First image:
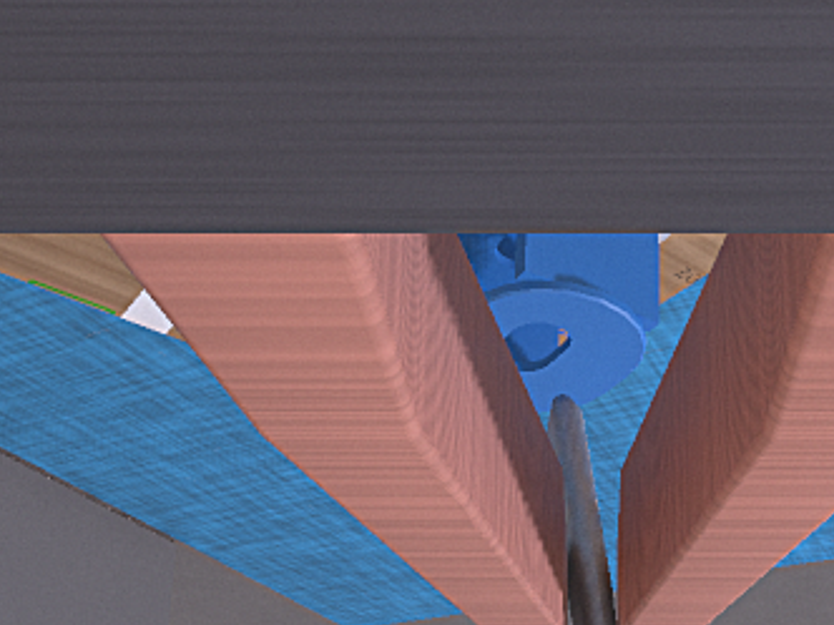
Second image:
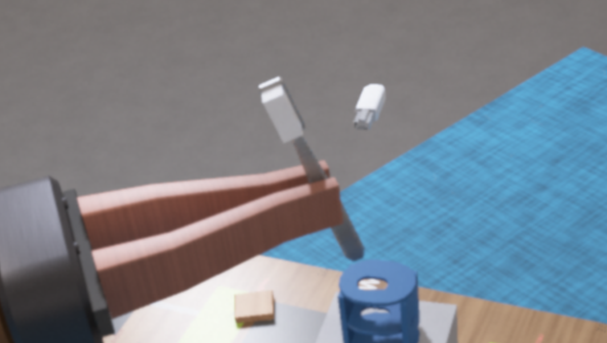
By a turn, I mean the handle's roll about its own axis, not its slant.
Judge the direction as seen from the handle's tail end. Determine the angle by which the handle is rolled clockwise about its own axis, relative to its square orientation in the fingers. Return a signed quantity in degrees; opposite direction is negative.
10
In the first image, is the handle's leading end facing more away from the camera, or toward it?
Away
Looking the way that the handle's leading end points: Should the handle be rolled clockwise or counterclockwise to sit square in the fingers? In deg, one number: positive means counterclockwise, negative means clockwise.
10
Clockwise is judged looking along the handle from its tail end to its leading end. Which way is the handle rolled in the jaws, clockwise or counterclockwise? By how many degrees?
Clockwise, 10 degrees
